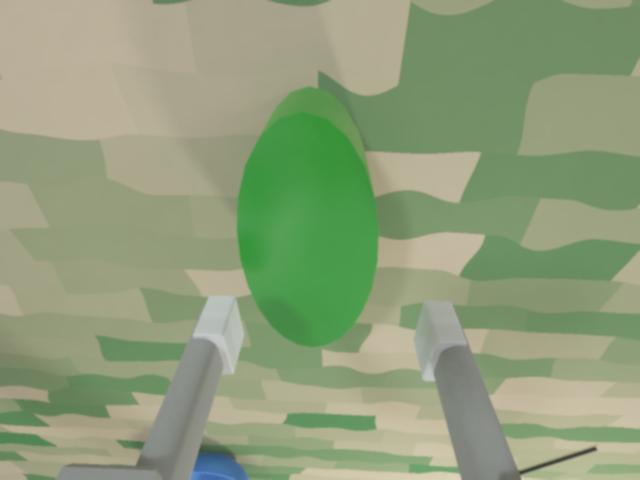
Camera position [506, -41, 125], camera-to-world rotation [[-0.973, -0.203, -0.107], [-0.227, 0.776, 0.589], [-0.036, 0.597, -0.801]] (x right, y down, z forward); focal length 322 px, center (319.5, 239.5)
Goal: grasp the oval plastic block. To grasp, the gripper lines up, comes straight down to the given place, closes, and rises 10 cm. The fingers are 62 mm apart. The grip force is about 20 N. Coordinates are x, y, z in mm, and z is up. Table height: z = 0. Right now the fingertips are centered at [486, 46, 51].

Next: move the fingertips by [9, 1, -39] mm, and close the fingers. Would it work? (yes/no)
yes

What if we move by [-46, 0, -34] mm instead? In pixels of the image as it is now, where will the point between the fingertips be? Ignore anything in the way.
[427, 276]

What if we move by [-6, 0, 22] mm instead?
[345, 381]

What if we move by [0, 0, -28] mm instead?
[329, 266]

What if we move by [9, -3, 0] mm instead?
[305, 309]
